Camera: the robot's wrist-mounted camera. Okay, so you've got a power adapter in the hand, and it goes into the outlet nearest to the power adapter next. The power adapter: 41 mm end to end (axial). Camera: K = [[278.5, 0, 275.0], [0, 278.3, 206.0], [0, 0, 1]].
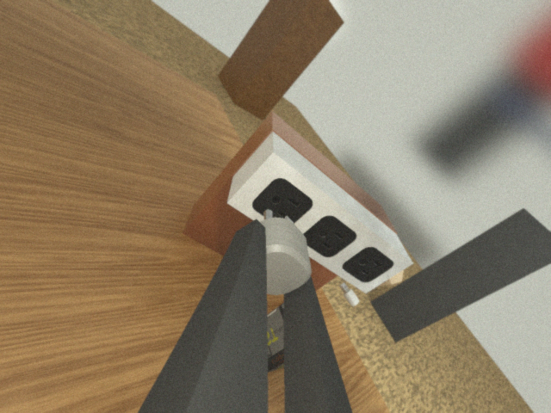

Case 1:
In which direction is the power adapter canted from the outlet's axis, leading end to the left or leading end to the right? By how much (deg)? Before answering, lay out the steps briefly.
Leading end at [274, 219]
30 mm back along its center line: [275, 257]
If it were straight, that would be at [275, 257]
The difference has a component of 0.6 px to the right
At about 2.11 px/mm, that's 0.6 / 2.11 = 0.3 mm
Its back end leans asin(0.3 / 30) = 1° that way, so its leading end points to the left
So: left, 1 degree
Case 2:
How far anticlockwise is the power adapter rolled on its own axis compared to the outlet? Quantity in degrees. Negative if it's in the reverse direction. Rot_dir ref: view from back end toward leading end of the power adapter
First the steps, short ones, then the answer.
Across its leading end, its midline runs from [264, 225] to [284, 212]
Matched to the outlet, that would run from [266, 226] to [282, 211]
So it's rolled about 12° clockwise
So: -12
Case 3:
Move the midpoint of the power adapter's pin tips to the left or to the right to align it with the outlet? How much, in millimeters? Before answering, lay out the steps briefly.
Leading end at [274, 219], outlet at [282, 204]
Gap along the axis ≈ 31.6 mm
Pushed straight in, it lands at [274, 190]
Its miss has a component of 7.9 px to the left
Scale that way ≈ 1.49 px/mm
Offset = 7.9 / 1.49 = 5.3 mm
So: right, 5.3 mm
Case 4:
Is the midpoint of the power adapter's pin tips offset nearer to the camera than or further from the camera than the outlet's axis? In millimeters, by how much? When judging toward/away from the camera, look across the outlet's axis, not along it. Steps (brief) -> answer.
Leading end at [274, 219], outlet at [282, 204]
Gap along the axis ≈ 31.6 mm
Pushed straight in, it lands at [274, 190]
Its miss has a component of 14.9 px nearer to the camera
Scale that way ≈ 1.26 px/mm
Offset = 14.9 / 1.26 = 11.8 mm
So: nearer, 11.8 mm
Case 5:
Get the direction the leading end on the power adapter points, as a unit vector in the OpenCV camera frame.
[-0.02, -0.56, 0.83]
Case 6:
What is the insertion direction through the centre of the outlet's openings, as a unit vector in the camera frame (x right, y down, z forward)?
[-0.01, -0.56, 0.83]
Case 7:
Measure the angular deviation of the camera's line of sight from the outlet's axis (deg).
34 degrees
